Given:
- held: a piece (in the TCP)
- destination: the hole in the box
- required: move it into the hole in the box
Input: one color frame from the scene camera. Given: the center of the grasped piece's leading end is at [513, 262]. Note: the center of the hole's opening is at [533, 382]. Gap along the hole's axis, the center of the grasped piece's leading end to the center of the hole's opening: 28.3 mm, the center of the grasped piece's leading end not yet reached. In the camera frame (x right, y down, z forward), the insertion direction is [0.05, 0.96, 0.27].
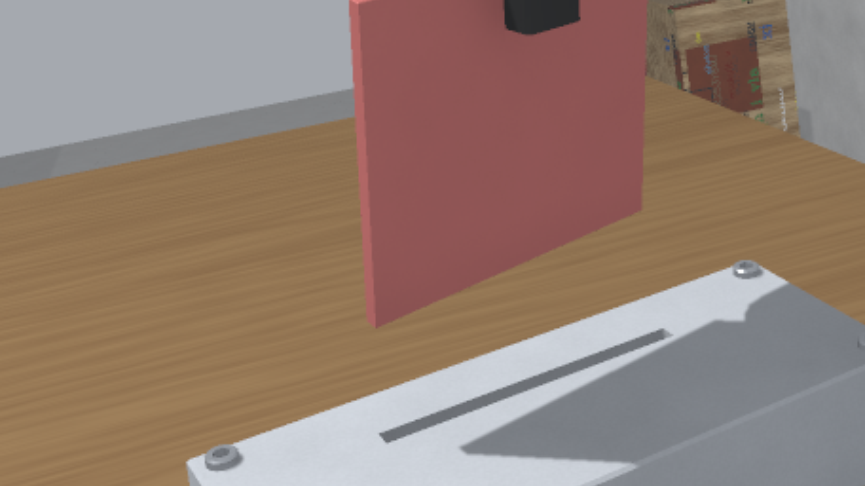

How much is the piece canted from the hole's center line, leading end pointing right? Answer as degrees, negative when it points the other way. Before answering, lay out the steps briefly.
Leading end at [513, 262]
30 mm back along its center line: [512, 129]
If it were straight, that would be at [503, 122]
The difference has a component of 8.8 px right
At about 5.15 px/mm, that's 8.8 / 5.15 = 1.7 mm
Its rear end leans asin(1.7 / 30) = 3° that way, so its leading end points left
So: -3
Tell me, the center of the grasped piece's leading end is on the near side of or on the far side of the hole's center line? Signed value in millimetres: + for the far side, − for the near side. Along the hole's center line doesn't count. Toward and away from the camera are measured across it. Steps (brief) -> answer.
Leading end at [513, 262], hole at [533, 382]
Gap along the axis ≈ 28.3 mm
Pushed straight in, it lands at [523, 387]
Its miss has a component of 4.3 px to the near side
Scale that way ≈ 2.52 px/mm
Offset = 4.3 / 2.52 = 1.7 mm
So: -1.7
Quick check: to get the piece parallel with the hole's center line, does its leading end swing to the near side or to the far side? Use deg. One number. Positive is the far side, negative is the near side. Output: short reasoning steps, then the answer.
Leading end at [513, 262]
30 mm back along its center line: [512, 129]
If it were straight, that would be at [503, 122]
The difference has a component of 6.2 px to the near side
At about 1.79 px/mm, that's 6.2 / 1.79 = 3.5 mm
Its rear end leans asin(3.5 / 30) = 7° that way, so its leading end points to the far side
So: -7
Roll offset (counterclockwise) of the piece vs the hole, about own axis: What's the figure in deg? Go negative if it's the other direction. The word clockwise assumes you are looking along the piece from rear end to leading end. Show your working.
Across its leading end, its midline runs from [371, 325] to [636, 208]
Matched to the hole, that would run from [358, 312] to [651, 218]
So it's rolled about 9° counterclockwise
So: 9
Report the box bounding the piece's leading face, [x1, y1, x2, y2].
[366, 205, 641, 329]
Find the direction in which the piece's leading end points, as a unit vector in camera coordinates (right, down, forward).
[-0.02, 0.93, 0.37]
